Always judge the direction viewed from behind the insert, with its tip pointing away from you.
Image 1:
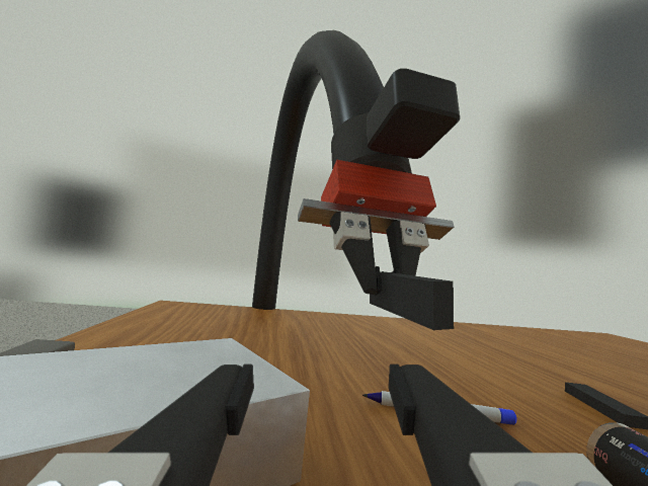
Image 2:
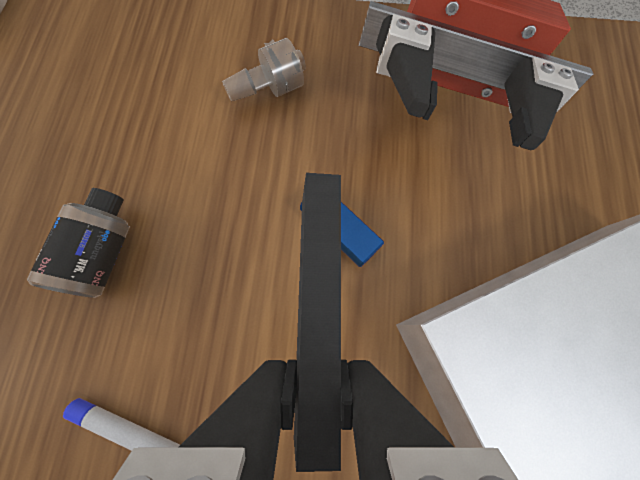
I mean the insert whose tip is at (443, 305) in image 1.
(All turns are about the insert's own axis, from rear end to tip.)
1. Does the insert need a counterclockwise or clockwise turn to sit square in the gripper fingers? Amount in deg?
6° counterclockwise
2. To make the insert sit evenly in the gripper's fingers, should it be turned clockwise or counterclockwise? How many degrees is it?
6° counterclockwise
